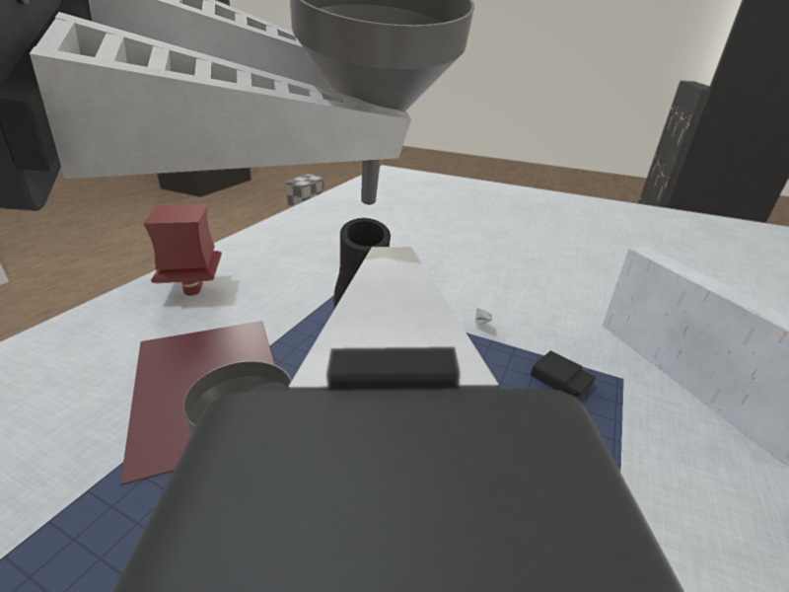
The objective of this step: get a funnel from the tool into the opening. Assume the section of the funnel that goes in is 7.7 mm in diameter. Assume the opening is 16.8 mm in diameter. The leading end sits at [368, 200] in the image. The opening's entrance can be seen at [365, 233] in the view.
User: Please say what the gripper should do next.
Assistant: It's lined up and straight, so guide it straight in.
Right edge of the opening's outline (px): [384, 234]
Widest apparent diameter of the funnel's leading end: 15 px
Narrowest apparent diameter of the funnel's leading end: 9 px
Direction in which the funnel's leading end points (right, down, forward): [-0.09, 0.65, 0.76]
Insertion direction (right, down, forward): [-0.09, 0.65, 0.76]
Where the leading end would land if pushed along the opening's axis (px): [365, 236]
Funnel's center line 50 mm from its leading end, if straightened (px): [377, 70]
